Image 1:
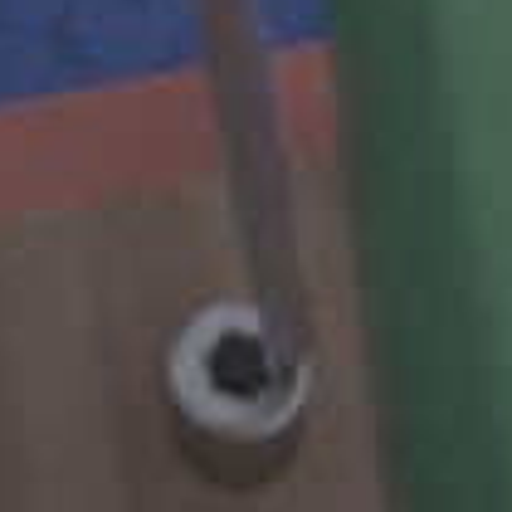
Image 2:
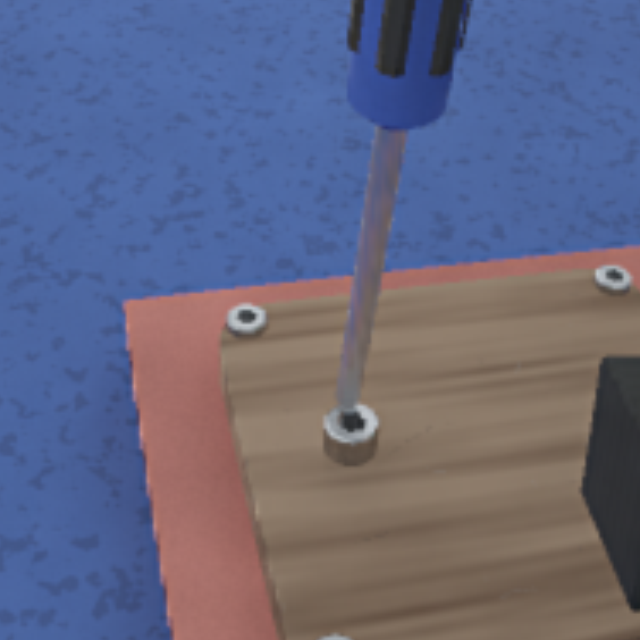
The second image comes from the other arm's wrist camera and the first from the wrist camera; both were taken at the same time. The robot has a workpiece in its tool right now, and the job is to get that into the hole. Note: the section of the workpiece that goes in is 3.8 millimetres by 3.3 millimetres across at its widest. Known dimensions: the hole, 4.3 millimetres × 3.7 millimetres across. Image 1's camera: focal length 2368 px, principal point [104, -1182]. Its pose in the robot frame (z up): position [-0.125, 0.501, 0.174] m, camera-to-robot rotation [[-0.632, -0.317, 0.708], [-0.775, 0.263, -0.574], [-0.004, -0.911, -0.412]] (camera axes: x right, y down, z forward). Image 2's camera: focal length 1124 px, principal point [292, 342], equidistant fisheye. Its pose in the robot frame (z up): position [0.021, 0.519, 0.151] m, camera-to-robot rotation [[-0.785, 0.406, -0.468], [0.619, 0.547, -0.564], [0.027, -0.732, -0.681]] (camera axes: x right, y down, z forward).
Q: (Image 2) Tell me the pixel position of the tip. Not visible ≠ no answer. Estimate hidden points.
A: [347, 399]
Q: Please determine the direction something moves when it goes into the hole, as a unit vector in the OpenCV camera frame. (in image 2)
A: [-0.03, 0.73, 0.68]
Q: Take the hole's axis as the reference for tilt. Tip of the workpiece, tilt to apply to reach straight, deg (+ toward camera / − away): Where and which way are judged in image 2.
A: 8°
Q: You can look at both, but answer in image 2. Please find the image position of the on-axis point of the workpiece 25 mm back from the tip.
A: [365, 289]
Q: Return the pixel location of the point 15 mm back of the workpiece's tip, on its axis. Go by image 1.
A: [259, 179]
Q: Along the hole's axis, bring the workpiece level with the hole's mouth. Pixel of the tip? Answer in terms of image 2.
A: [346, 405]
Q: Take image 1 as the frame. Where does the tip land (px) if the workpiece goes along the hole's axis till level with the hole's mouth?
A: [289, 350]
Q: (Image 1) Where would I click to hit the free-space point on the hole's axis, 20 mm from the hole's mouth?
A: [245, 138]
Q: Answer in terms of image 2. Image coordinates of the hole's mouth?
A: [352, 421]
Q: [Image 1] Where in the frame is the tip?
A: [290, 336]
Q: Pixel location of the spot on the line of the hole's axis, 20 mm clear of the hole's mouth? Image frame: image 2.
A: [361, 320]
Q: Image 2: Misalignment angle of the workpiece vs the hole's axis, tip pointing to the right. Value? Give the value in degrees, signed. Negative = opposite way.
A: -3
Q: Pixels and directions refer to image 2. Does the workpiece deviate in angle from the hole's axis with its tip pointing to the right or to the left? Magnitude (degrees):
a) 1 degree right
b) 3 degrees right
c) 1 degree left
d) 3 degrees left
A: d
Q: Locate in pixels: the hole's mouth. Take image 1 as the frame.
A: [238, 364]
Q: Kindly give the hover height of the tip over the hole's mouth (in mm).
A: 1
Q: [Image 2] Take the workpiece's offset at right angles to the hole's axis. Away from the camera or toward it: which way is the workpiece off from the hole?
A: away
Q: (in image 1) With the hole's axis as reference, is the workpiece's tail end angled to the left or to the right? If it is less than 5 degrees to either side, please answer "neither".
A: Left
